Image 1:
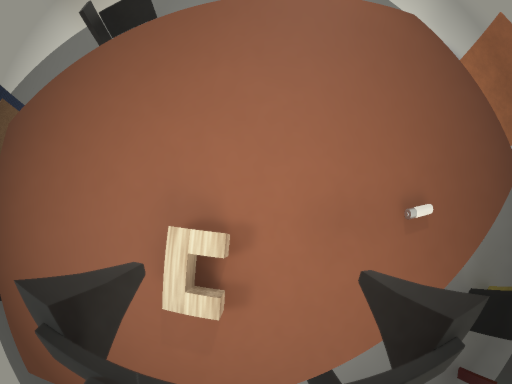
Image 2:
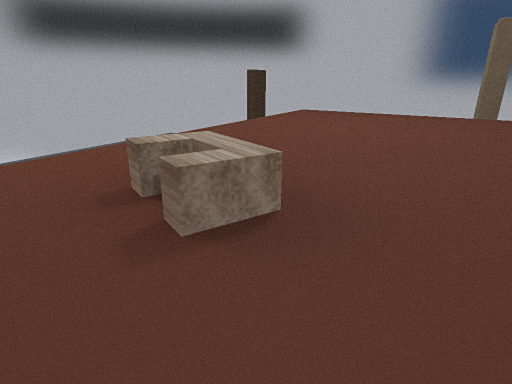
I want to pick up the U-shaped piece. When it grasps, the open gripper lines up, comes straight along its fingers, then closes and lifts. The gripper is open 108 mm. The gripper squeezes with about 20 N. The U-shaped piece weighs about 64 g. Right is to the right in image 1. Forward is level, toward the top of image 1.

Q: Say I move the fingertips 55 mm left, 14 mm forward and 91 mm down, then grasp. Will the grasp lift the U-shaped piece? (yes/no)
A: yes
